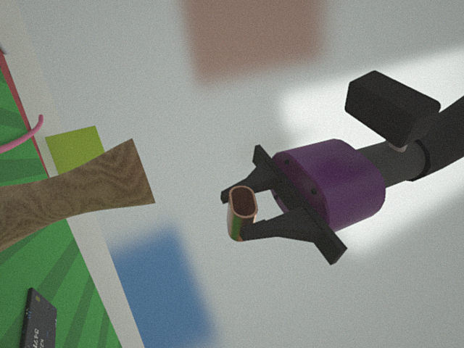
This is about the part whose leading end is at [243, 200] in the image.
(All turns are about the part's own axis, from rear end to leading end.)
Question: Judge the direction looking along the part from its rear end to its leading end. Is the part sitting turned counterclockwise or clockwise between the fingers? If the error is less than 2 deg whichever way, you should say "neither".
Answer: counterclockwise
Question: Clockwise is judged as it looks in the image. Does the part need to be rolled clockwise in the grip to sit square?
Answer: no
